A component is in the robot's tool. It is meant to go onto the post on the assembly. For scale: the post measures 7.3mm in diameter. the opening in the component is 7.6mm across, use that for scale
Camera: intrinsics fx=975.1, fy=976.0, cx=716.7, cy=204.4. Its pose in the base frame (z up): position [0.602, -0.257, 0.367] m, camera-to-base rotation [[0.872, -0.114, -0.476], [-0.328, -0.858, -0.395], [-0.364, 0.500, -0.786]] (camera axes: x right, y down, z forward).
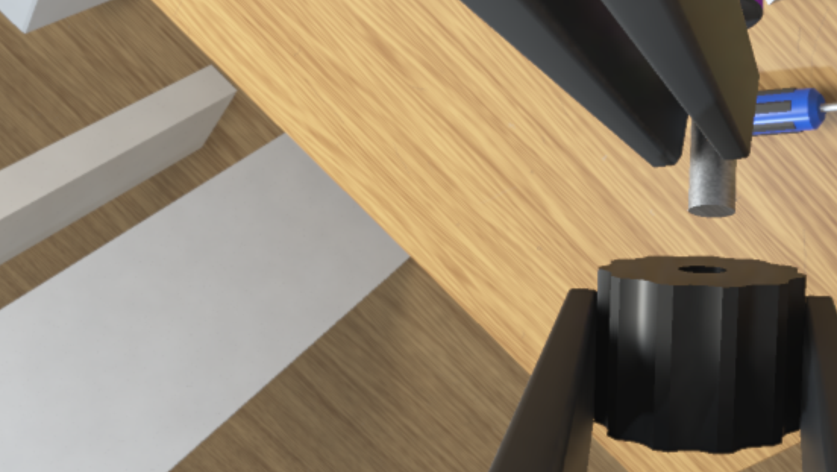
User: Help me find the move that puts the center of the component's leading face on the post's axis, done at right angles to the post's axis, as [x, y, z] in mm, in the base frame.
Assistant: [1.2, -0.2, -0.2]
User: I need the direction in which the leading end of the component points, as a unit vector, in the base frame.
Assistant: [0.18, 0.88, -0.45]
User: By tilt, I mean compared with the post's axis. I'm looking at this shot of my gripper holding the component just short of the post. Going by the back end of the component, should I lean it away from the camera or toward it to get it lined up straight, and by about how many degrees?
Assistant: Toward the camera, 20.9°
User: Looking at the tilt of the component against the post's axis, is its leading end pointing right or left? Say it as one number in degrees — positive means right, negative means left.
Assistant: 0.3
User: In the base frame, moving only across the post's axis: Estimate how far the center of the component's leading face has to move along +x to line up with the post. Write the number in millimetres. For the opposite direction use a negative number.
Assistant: 1.2
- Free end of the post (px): (711, 211)
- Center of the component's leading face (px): (702, 269)
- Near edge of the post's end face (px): (712, 204)
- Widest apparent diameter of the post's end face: 47 px
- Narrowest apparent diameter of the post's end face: 13 px
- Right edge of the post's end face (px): (735, 212)
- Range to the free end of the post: 14.9 cm
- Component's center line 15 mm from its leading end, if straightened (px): (699, 369)
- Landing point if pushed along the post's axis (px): (704, 211)
